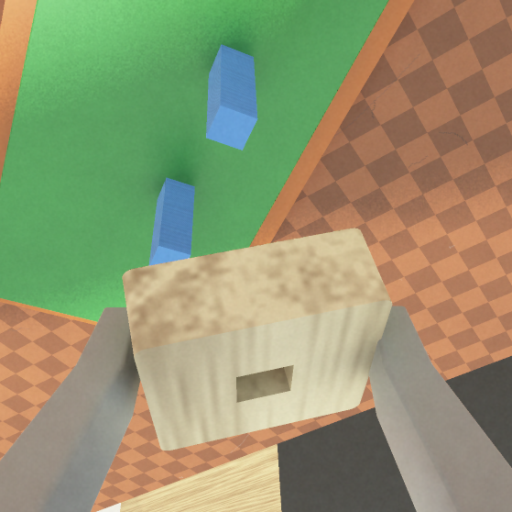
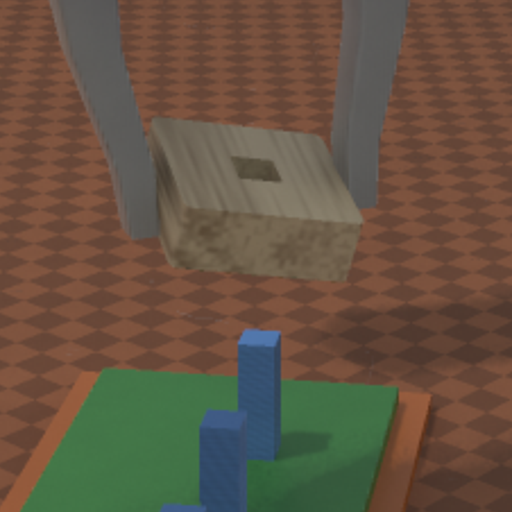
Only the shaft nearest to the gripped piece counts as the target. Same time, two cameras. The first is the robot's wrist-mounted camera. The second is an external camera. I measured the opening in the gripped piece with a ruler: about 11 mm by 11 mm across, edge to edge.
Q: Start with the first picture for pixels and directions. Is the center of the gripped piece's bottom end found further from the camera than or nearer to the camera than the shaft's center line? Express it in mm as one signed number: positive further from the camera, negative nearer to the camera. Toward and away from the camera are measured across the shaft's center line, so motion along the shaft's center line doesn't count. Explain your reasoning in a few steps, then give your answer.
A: The first picture: leading end at (245, 313), shaft at (231, 128)
The second picture: leading end at (240, 227), shaft at (223, 419)
Let g be the gap along the axis, d the offset away from the first picture's camera, and s the offset to the right in the first picture
s ≈ 2.3 mm
In the first picture it looks 37.3 mm out along the axis: 0.53 g + 0.85 d - 0.01 s = 37.3
In the second picture it looks 46.1 mm out along the axis: 0.9 g - 0.43 d + 0.09 s = 46.1
Solving: g = 55.5 mm, d = 9.3 mm
=> 9.3
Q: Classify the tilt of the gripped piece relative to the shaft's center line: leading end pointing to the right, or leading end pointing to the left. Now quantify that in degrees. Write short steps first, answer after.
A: Leading end at (245, 313)
10 mm back along its center line: (256, 355)
If it were straight, that would be at (246, 351)
The difference has a component of 10.4 px to the right
At about 5.08 px/mm, that's 10.4 / 5.08 = 2.0 mm
Its back end leans asin(2.0 / 10) = 12° that way, so its leading end points to the left
=> Left, 12 deg
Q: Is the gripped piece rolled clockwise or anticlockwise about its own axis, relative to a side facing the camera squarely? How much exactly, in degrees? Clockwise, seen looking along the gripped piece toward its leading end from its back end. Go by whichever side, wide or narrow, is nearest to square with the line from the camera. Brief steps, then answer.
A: Across its leading end, its midline runs from (137, 334) to (347, 292)
Square to the camera, that would run from (140, 342) to (348, 284)
So it's rolled about 8° clockwise
=> Clockwise, 8 deg
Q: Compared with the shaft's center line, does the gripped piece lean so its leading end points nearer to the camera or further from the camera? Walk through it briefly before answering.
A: If it were straight, the gripped piece would be seen about 48° from end-on
It's seen about 59° from end-on
Its back end leans 59 - 48 = 11° further from the camera, so its leading end points nearer to the camera
=> Nearer
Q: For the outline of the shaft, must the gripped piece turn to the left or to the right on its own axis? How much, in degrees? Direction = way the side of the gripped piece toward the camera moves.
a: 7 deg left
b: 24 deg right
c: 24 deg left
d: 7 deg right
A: b
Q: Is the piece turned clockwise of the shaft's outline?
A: No.
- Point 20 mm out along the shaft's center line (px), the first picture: (232, 174)
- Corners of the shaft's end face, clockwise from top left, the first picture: (220, 105), (257, 118), (242, 150), (206, 137)
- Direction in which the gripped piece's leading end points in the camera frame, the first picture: [-0.23, -0.78, 0.58]
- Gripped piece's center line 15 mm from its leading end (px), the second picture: (254, 174)
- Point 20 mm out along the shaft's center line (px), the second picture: (223, 347)
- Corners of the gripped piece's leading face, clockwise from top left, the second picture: (135, 174), (304, 191), (348, 283), (169, 268)
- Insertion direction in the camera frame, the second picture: [-0.03, 0.96, 0.28]
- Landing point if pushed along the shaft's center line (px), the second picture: (240, 434)
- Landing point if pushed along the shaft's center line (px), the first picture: (240, 159)
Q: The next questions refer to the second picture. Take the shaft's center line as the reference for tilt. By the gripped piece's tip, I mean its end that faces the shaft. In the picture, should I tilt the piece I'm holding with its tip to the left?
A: No
